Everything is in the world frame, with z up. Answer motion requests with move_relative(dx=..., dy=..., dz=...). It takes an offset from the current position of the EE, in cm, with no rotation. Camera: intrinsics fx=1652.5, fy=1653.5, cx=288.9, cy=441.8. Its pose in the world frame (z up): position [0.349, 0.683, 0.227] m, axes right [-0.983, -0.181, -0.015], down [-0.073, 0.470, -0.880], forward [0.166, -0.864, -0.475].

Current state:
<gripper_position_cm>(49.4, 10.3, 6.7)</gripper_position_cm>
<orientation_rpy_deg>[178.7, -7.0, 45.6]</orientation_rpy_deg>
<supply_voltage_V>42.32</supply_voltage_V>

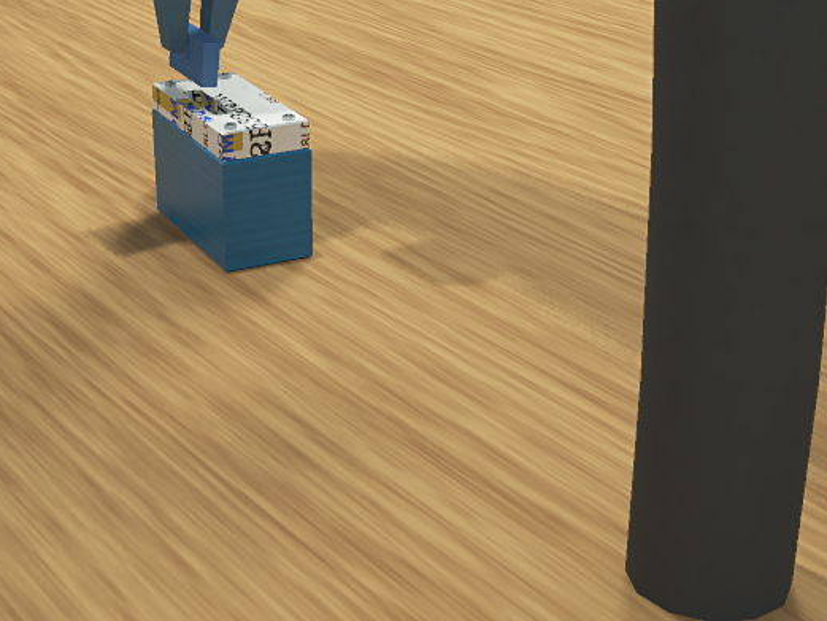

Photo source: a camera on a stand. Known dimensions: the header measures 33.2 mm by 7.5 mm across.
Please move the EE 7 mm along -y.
move_relative(dx=0.0, dy=-0.7, dz=0.0)
